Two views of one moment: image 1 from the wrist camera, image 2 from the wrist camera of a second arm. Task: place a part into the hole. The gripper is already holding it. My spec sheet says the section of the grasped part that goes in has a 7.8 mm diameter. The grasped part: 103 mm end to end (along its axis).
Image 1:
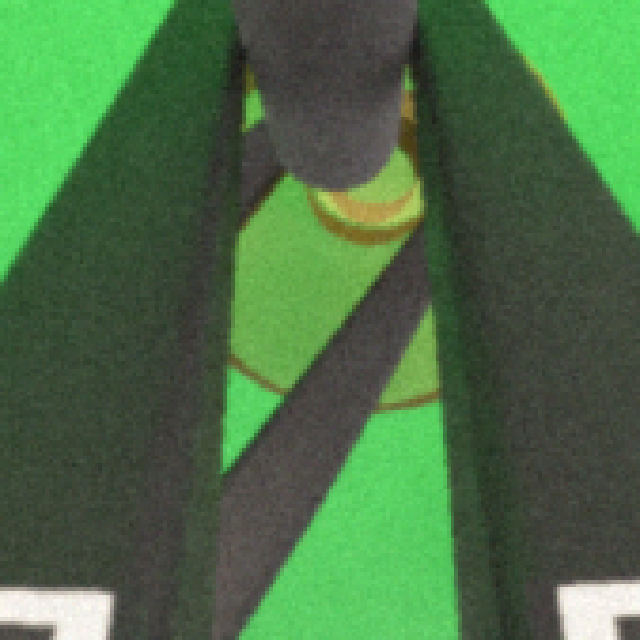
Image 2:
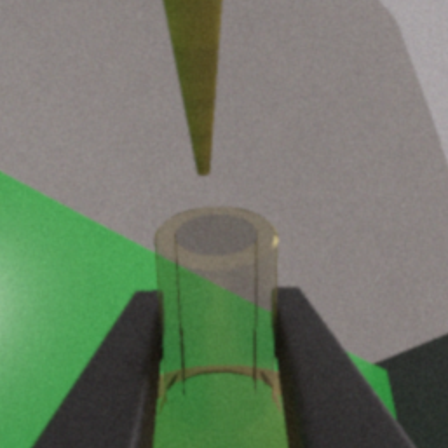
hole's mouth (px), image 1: (375, 155)
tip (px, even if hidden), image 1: (338, 173)
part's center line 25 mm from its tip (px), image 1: (335, 134)
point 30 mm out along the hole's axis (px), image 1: (383, 115)
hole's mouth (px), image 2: (216, 233)
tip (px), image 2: (203, 173)
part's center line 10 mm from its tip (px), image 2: (198, 92)
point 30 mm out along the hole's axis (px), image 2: (210, 5)
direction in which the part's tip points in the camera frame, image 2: [0.06, 0.89, 0.46]
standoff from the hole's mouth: 11 mm
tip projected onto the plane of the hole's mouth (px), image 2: (206, 254)
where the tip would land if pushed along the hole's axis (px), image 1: (337, 185)
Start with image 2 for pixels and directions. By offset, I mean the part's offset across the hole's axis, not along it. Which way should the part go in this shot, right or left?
It should go right.
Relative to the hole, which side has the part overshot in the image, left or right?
Left
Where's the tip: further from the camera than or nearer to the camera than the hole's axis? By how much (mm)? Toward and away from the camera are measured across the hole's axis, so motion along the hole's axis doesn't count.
5 mm nearer
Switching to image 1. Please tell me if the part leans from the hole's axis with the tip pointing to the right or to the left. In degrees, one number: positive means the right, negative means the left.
1
